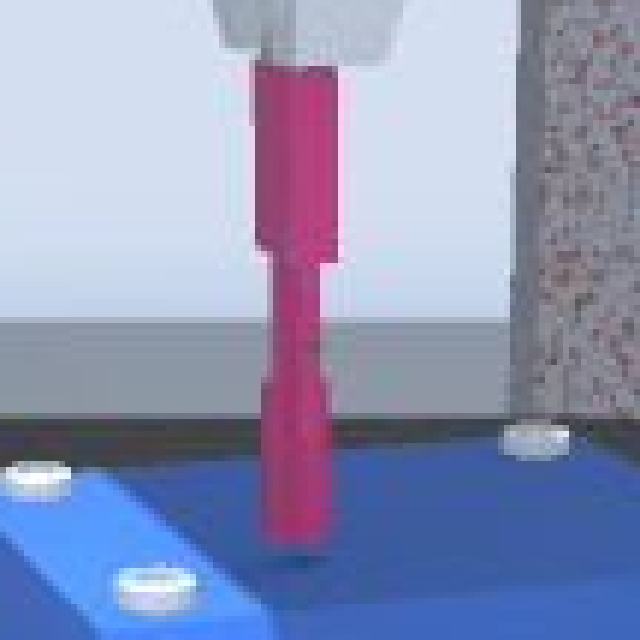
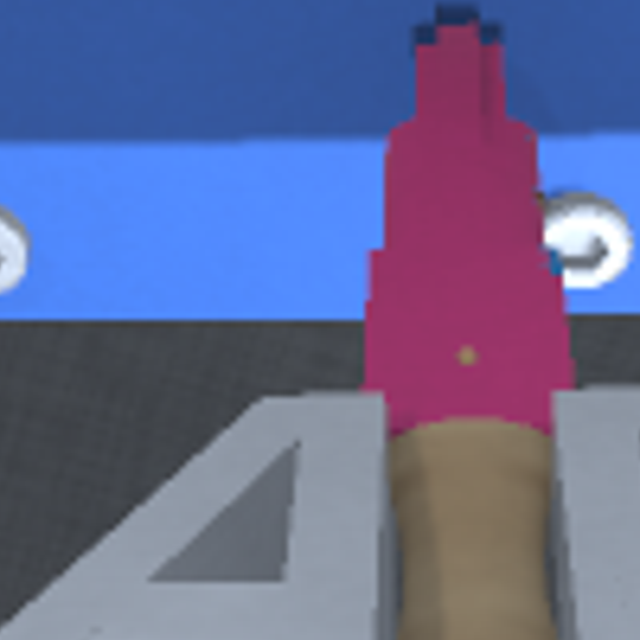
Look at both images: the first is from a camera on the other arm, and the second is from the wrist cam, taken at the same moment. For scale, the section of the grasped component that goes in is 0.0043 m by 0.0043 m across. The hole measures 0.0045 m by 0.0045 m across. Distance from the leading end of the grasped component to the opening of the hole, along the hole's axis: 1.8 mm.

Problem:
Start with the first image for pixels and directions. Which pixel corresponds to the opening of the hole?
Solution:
(295, 561)

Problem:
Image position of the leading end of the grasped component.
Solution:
(295, 536)

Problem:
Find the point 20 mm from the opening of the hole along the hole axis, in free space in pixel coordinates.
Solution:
(293, 266)

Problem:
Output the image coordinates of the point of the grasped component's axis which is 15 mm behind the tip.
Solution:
(295, 315)

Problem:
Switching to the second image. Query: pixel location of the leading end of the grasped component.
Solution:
(459, 59)

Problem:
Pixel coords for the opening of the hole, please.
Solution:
(458, 42)

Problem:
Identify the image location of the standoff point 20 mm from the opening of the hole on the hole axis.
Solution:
(463, 266)

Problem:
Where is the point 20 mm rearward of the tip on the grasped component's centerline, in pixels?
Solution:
(465, 290)

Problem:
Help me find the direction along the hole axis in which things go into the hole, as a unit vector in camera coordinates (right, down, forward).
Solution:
[-0.07, -0.41, 0.91]

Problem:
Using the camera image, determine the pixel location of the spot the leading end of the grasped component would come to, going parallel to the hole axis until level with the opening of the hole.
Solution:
(458, 42)

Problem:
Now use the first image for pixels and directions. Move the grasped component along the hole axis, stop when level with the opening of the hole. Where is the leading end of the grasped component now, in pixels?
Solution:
(296, 561)

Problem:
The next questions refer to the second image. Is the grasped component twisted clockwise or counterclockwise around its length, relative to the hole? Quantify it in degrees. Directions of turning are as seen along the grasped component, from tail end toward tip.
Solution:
0 deg

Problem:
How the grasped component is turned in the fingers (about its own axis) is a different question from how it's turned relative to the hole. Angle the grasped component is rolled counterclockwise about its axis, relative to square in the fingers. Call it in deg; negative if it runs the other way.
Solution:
0
